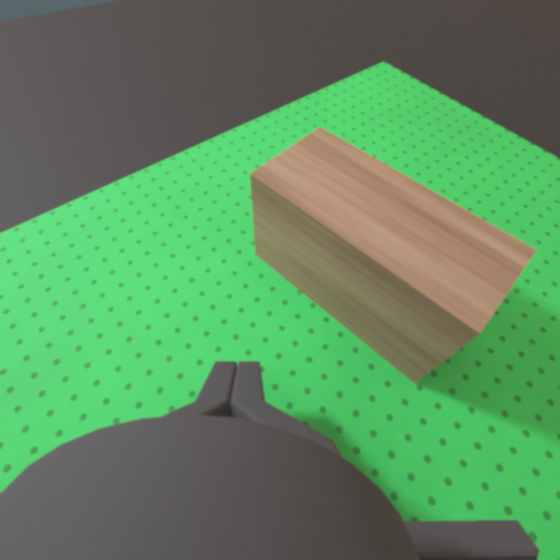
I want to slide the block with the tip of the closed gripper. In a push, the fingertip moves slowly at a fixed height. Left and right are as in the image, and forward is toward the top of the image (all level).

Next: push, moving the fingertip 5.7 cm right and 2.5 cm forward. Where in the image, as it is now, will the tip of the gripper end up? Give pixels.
(399, 316)

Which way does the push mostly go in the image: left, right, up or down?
right

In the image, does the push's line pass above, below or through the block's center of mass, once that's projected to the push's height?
Below it

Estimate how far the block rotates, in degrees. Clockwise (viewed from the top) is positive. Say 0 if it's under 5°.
-24

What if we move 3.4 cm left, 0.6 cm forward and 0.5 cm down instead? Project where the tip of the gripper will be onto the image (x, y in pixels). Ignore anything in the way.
(138, 371)
